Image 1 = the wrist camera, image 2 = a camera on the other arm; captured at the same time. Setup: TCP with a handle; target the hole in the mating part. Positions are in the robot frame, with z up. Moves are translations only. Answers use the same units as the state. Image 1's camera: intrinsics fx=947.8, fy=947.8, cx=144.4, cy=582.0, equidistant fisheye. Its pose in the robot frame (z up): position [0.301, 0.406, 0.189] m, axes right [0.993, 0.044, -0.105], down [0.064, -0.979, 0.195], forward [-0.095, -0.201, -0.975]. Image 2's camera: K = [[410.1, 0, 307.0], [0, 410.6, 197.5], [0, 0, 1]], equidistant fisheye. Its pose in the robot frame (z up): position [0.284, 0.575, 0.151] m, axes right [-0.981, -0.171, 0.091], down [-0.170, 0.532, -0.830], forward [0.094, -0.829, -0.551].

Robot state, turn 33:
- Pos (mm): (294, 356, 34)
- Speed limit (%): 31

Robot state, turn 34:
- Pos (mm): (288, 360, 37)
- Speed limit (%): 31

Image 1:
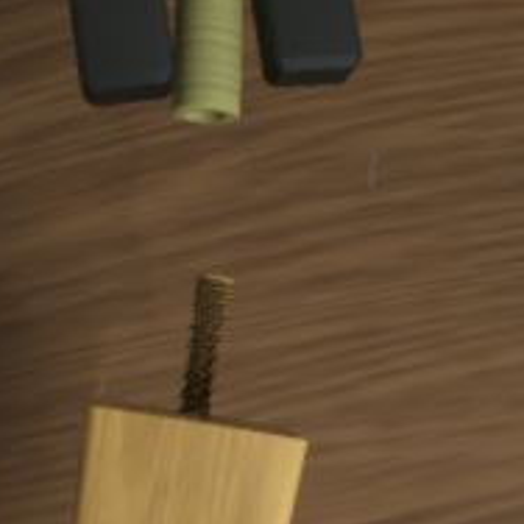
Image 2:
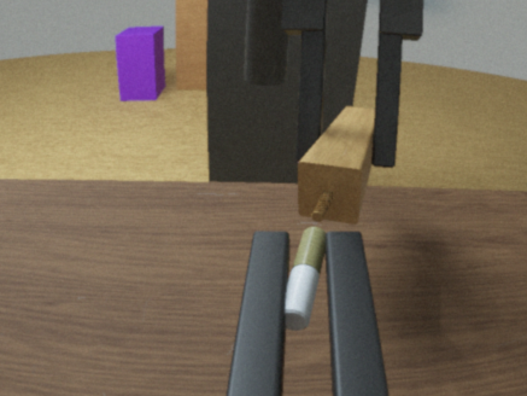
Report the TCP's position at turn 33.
(294, 356, 34)
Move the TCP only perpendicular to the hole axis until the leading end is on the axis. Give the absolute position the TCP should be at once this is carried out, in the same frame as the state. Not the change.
(286, 360, 44)
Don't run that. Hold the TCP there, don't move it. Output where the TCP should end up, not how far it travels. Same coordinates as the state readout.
(288, 360, 37)
